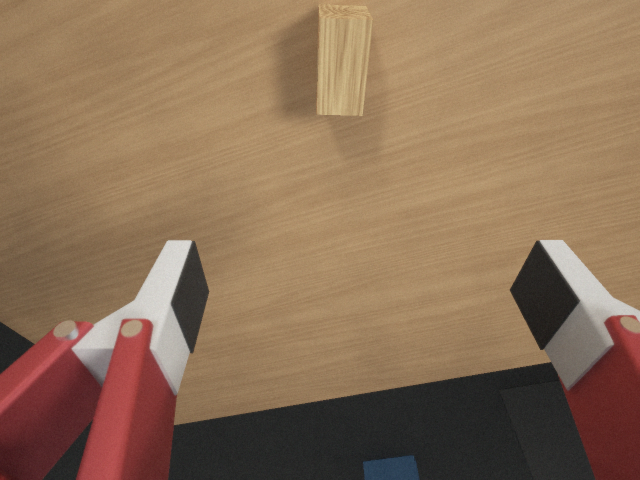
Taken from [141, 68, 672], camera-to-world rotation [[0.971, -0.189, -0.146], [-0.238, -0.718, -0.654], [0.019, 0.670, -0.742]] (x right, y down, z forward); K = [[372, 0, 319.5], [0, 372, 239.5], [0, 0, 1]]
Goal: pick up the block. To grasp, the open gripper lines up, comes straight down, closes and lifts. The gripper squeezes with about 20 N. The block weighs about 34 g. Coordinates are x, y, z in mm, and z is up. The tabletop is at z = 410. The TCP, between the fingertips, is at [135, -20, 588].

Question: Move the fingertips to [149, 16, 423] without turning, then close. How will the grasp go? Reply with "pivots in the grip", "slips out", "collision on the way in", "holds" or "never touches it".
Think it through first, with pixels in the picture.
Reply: Open fingertips: [257, 15] and [434, 17]
Their height above the table: 13 mm
Way in: clear.
The fingers overlap it by 24 mm from their tips.
Width at the pads: 28 mm
Once gripped, the pads press on it head-on.
Weight: about 34 g
Center of mass: [340, 61], 22 mm horizontally from the middle of where it's gripped
The pads can hold that.
Answer: holds

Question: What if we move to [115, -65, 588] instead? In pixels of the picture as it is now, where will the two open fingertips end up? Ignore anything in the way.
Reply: [204, 349] and [457, 347]

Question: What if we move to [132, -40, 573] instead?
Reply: [226, 273] and [491, 272]
